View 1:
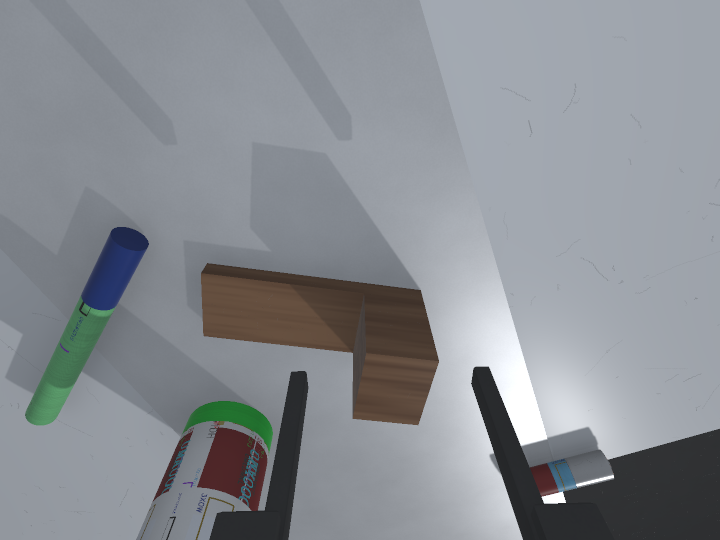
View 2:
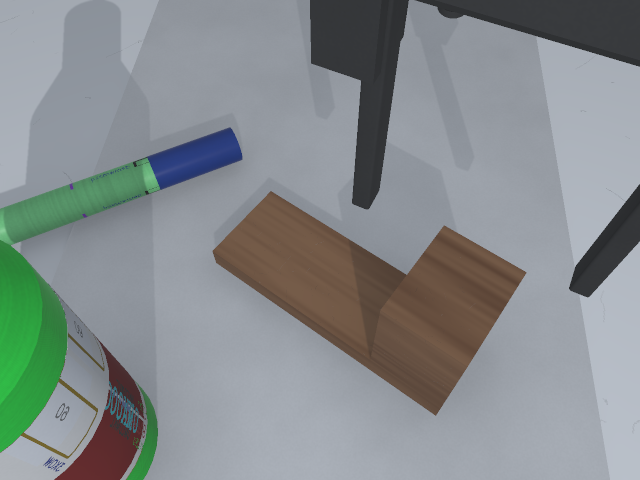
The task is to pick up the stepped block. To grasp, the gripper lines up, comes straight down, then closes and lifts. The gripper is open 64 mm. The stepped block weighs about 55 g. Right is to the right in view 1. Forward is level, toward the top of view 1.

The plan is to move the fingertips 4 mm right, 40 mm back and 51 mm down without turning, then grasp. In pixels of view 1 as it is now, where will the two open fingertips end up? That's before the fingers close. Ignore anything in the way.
(329, 365) and (446, 362)

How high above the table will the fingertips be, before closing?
10 mm

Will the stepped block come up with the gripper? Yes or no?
No

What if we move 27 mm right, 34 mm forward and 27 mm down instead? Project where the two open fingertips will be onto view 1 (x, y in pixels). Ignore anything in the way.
(374, 270) and (532, 266)

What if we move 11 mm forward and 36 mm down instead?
(314, 303) and (455, 299)

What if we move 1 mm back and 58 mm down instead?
(319, 299) and (443, 295)

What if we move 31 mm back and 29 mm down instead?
(317, 383) and (448, 379)

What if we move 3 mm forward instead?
(307, 374) and (473, 369)

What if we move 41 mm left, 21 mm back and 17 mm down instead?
(223, 386) and (365, 382)

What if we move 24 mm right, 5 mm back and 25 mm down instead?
(367, 347) and (510, 344)

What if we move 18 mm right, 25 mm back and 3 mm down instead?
(355, 417) and (505, 413)
